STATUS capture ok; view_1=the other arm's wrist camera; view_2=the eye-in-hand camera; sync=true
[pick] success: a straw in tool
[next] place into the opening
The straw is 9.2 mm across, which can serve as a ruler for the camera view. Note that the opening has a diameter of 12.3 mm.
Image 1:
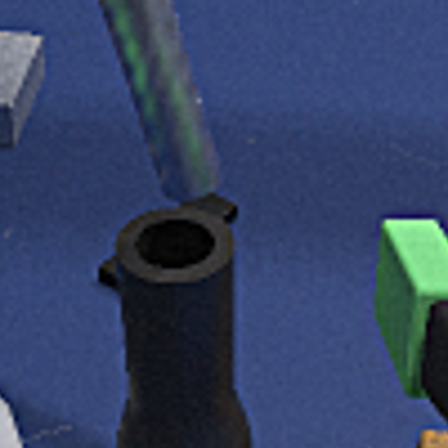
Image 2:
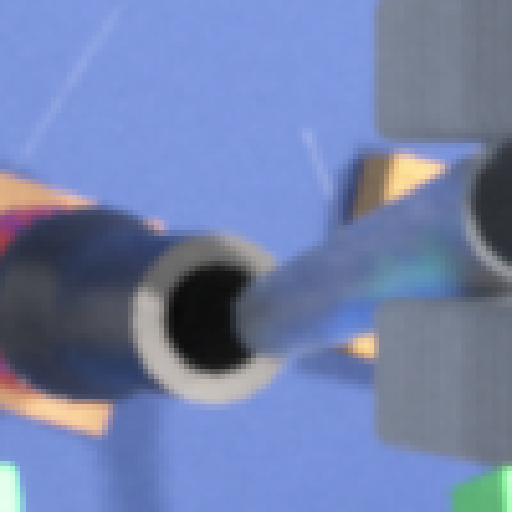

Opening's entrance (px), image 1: [174, 243]
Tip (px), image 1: [192, 183]
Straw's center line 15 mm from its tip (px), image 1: [164, 94]
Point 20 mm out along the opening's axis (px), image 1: [169, 133]
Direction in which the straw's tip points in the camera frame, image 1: [0.27, 0.78, 0.56]
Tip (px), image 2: [277, 316]
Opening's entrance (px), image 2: [216, 318]
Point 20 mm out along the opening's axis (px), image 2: [281, 325]
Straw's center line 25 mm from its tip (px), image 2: [309, 303]
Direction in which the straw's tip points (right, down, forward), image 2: [-0.20, 0.09, 0.97]
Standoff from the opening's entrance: 10.6 mm
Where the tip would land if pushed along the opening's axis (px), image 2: [243, 313]
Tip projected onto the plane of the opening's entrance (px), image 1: [194, 240]

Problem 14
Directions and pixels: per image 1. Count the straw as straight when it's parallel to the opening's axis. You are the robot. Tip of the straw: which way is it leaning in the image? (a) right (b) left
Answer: a

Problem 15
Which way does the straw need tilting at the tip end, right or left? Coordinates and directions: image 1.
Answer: Left

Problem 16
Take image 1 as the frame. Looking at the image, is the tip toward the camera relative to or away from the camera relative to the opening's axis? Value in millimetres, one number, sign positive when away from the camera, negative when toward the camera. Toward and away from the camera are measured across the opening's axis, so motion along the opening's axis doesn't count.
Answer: +0.6

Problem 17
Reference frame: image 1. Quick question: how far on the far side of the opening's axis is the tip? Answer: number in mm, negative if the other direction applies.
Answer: +0.6

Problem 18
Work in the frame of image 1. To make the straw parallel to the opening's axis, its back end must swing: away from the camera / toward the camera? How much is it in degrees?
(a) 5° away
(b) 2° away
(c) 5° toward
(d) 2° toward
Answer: c

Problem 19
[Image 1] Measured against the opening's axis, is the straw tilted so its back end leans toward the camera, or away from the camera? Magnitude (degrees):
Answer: Away, 5°

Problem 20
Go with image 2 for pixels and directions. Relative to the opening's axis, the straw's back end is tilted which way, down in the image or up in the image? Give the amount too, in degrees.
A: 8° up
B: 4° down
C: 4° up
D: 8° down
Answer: C
